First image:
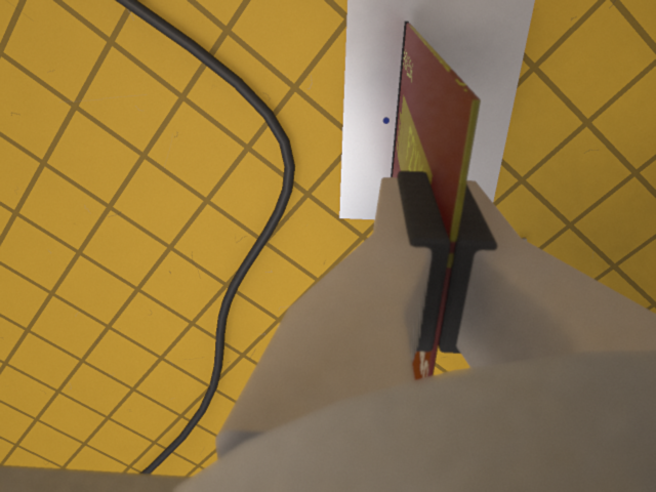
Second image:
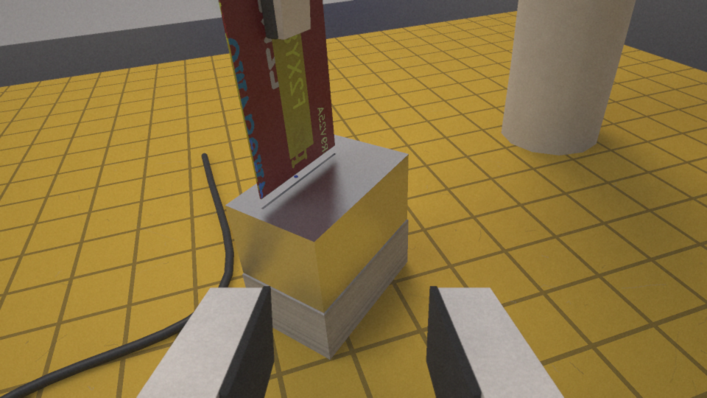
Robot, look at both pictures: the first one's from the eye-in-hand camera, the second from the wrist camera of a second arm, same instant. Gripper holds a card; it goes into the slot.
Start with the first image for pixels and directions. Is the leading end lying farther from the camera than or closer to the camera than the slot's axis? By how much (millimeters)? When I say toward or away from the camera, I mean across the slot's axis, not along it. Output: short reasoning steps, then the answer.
The first image: leading end at (398,124), slot at (397,120)
The second image: leading end at (300,170), slot at (301,178)
Let g be the gap along the axis, d the offset away from the first image's camera, and s the offset to the right in the first image
s ≈ 0.1 mm
In the first image it looks 1.2 mm out along the axis: 0.28 g + 0.96 d = 1.2
In the second image it looks 4.0 mm out along the axis: 0.85 g - 0.48 d - 0.21 s = 4.0
Solving: g = 4.7 mm, d = -0.1 mm
Answer: Closer, 0.1 mm
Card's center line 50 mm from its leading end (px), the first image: (416,193)
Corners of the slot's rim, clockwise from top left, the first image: (404,25), (408,25), (392,200), (388,200)
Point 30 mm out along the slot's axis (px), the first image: (406,154)
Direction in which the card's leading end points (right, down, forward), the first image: [0.05, -0.49, 0.87]
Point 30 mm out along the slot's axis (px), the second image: (293,120)
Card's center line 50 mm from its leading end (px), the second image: (285,63)
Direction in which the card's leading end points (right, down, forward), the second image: [0.06, 0.82, 0.57]
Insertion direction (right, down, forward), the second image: [0.06, 0.82, 0.58]
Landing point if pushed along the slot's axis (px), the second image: (301,178)
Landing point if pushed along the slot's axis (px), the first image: (397,120)
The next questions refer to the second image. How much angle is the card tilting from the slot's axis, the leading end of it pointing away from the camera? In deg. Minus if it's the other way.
0
